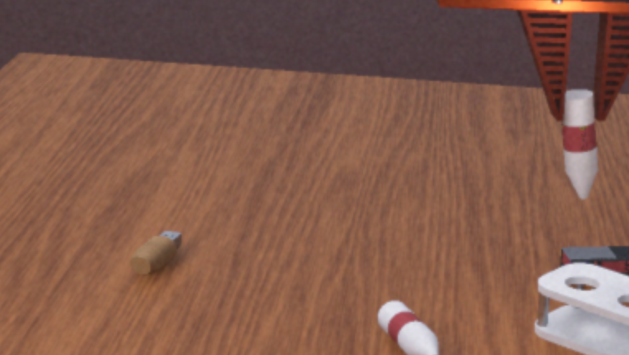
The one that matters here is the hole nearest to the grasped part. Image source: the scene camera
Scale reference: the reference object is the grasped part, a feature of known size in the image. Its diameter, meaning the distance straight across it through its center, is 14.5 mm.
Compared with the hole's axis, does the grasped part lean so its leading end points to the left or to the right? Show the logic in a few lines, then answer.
Leading end at [583, 197]
30 mm back along its center line: [579, 132]
If it were straight, that would be at [589, 131]
The difference has a component of 10.2 px to the left
At about 2.29 px/mm, that's 10.2 / 2.29 = 4.5 mm
Its back end leans asin(4.5 / 30) = 9° that way, so its leading end points to the right
Answer: Right
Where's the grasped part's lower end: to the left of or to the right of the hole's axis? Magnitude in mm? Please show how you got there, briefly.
Leading end at [583, 197], hole at [582, 283]
Gap along the axis ≈ 37.8 mm
Pushed straight in, it lands at [577, 275]
Its miss has a component of 5.8 px to the left
Scale that way ≈ 2.18 px/mm
Offset = 5.8 / 2.18 = 2.7 mm
Answer: 2.7 mm left
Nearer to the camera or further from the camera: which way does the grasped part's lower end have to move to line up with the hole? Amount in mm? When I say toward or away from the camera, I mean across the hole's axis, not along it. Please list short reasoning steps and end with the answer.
Leading end at [583, 197], hole at [582, 283]
Gap along the axis ≈ 37.8 mm
Pushed straight in, it lands at [577, 275]
Its miss has a component of 7.0 px further from the camera
Scale that way ≈ 0.83 px/mm
Offset = 7.0 / 0.83 = 8.4 mm
Answer: 8.4 mm nearer
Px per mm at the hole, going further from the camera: 0.8
